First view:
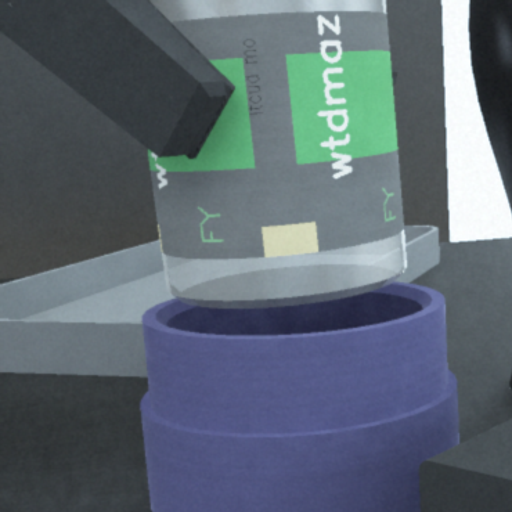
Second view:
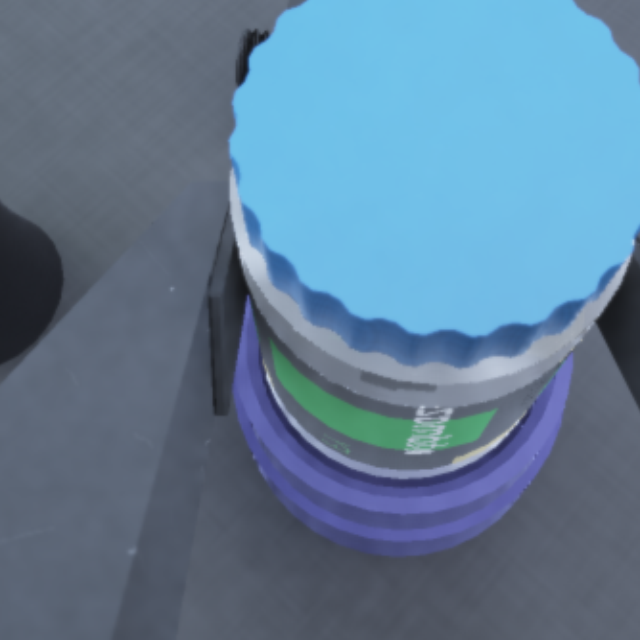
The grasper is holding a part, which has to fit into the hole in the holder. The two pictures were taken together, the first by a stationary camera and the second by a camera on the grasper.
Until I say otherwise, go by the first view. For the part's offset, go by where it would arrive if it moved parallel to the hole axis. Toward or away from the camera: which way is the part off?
Away from the camera
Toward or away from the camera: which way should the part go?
Toward the camera
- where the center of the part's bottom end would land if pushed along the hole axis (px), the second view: x=399, y=345
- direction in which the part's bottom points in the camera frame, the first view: [0.07, 0.97, 0.23]
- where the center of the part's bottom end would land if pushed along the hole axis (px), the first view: x=290, y=303
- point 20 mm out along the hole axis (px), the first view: x=289, y=209
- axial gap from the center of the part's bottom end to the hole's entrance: 4.2 mm
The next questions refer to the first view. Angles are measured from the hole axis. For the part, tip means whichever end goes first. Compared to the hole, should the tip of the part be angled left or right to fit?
Left.
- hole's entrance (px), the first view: x=296, y=304
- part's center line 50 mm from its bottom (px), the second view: x=423, y=228
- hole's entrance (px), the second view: x=401, y=336
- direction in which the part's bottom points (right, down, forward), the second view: [0.00, 0.44, 0.90]
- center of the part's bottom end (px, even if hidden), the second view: x=400, y=337
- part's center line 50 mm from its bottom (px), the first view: x=262, y=38
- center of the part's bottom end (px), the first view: x=289, y=284
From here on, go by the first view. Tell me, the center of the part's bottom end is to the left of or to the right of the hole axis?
left
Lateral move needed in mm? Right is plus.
1.1 mm
